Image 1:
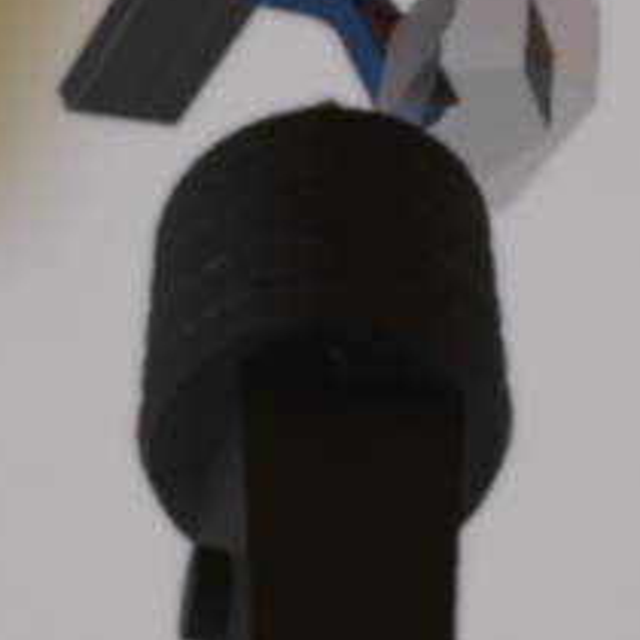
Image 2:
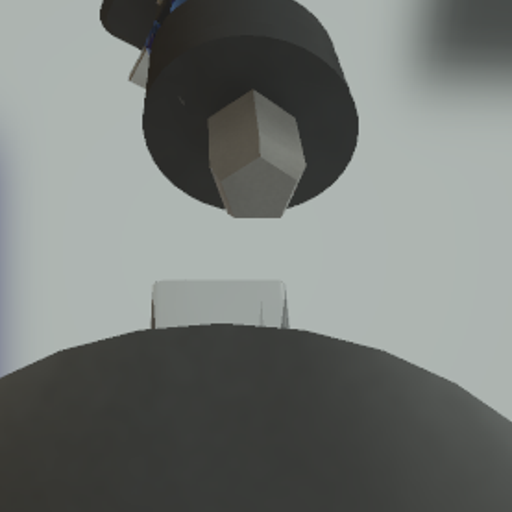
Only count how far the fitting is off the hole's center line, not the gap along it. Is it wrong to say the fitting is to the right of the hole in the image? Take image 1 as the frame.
Yes
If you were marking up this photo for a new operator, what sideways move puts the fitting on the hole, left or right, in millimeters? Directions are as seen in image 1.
Right, 17.5 mm
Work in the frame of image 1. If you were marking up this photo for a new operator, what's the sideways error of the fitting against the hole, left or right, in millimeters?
Left, 17.5 mm
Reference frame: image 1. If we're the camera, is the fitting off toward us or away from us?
toward us
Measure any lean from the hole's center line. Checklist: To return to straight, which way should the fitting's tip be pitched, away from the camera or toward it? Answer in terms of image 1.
The tip should be pitched 4° away from the camera.
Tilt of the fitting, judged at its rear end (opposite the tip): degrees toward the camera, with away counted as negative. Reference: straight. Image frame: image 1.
-4°
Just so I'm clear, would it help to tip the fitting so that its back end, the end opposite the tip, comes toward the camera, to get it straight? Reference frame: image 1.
Yes
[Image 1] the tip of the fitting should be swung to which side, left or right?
right
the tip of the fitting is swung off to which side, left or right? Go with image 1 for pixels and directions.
left
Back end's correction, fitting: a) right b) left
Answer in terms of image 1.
b
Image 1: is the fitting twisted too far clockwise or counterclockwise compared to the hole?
counterclockwise
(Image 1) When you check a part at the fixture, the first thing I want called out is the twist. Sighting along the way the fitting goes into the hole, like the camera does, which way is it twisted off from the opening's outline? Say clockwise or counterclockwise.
counterclockwise
